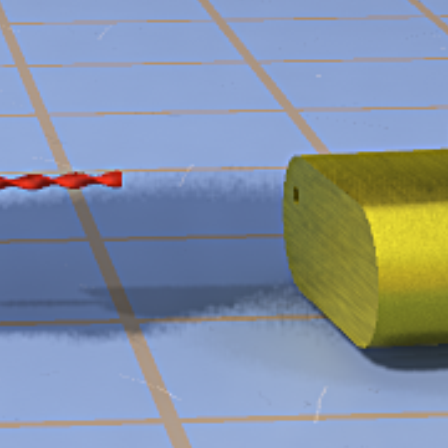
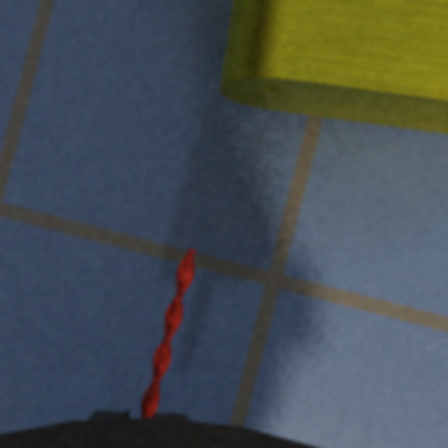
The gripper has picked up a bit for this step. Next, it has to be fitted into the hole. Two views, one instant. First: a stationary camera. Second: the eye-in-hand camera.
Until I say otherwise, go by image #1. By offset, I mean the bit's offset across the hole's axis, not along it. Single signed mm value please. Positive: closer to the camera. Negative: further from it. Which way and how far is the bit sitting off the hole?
-9.4

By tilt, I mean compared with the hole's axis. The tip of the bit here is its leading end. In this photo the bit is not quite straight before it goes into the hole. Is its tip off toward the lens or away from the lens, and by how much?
Toward the lens, 7°

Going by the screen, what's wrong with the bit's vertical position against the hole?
It's high
